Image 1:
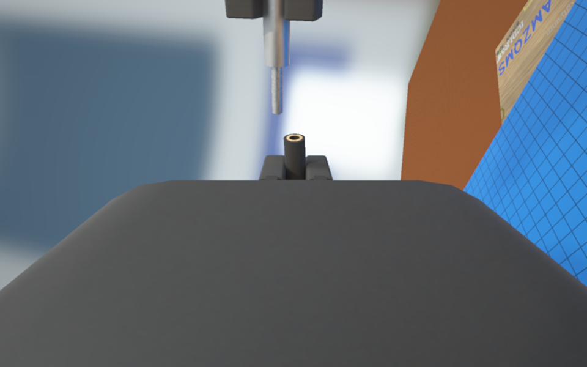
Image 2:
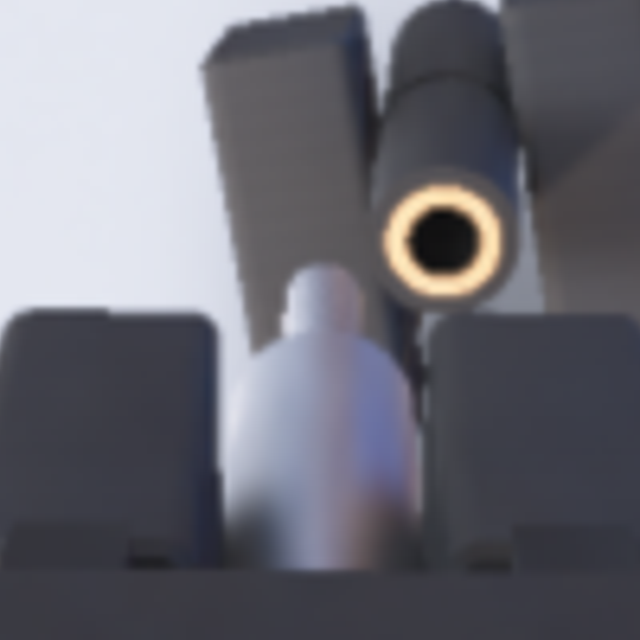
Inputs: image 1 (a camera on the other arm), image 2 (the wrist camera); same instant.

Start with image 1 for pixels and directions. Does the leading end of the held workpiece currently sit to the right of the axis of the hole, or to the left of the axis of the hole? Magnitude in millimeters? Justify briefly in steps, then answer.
Leading end at [277, 113], hole at [294, 137]
Gap along the axis ≈ 9.7 mm
Pushed straight in, it lands at [279, 137]
Its miss has a component of 15.4 px to the left
Scale that way ≈ 2.49 px/mm
Offset = 15.4 / 2.49 = 6.2 mm
Answer: 6.2 mm left

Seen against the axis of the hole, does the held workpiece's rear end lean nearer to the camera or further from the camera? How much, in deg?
0°

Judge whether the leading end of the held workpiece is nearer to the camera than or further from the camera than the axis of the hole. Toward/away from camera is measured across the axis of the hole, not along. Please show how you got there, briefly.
Image 1: leading end at [277, 113], hole at [294, 137]
Image 2: leading end at [323, 295], hole at [443, 241]
Let g be the gap along the axis, d the offset away from image 1's camera, and s the offset to the right in image 1
s ≈ -6.2 mm
In image 1 it looks 9.4 mm out along the axis: 0.91 g + 0.41 d + 0.01 s = 9.4
In image 2 it looks 3.2 mm out along the axis: 0.31 g - 0.92 d - 0.24 s = 3.2
Solving: g = 9.8 mm, d = 1.4 mm
Answer: Further
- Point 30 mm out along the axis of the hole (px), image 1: [291, 57]
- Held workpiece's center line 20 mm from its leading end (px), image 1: [276, 58]
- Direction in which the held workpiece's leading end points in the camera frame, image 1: [-0.02, 0.84, 0.54]
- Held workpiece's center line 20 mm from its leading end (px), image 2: [322, 431]
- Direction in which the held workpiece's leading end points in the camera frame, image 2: [0.00, -0.42, 0.91]
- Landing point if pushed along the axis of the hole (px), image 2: [332, 239]
